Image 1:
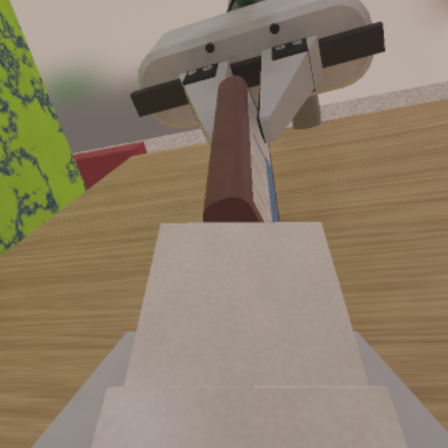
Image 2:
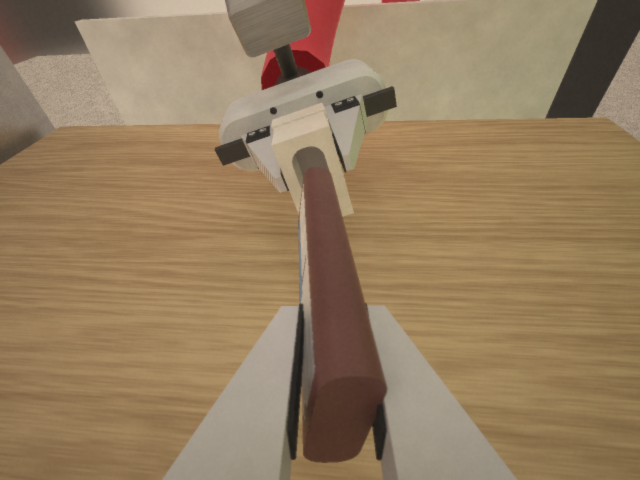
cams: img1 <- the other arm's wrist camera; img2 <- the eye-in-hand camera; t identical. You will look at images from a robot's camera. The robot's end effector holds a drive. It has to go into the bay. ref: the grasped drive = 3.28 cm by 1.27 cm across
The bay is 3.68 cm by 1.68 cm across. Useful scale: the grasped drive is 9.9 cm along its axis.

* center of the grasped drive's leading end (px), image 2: (314, 201)
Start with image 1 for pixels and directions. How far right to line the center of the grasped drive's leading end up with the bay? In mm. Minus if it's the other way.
-2.1
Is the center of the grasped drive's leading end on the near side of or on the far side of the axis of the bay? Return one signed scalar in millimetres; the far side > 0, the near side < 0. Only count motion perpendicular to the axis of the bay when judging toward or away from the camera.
-0.1
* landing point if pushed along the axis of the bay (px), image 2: (311, 182)
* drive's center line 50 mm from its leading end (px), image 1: (244, 161)
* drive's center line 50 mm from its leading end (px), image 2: (322, 270)
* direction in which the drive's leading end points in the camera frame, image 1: [-0.02, 0.59, -0.81]
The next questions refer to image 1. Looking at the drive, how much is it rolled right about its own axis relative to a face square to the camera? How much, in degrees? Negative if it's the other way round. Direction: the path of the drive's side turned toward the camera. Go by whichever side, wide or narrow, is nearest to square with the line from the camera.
-23
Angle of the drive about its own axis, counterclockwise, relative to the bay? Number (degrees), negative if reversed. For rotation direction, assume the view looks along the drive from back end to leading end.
-25
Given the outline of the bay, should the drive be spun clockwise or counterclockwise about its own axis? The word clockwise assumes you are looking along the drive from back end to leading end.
counterclockwise
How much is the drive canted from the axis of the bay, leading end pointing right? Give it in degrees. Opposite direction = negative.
-1
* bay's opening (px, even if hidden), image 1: (240, 315)
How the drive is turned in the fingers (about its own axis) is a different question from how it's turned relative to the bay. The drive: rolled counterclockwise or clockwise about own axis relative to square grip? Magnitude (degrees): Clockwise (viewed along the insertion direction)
clockwise, 9 degrees
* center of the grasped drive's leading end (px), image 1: (247, 249)
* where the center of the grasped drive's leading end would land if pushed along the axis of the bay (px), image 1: (250, 314)
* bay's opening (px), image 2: (315, 181)
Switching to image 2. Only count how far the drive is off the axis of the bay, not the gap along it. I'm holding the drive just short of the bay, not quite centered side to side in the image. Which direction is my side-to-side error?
Leftward.
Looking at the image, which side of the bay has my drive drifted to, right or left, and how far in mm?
Left, 2.1 mm
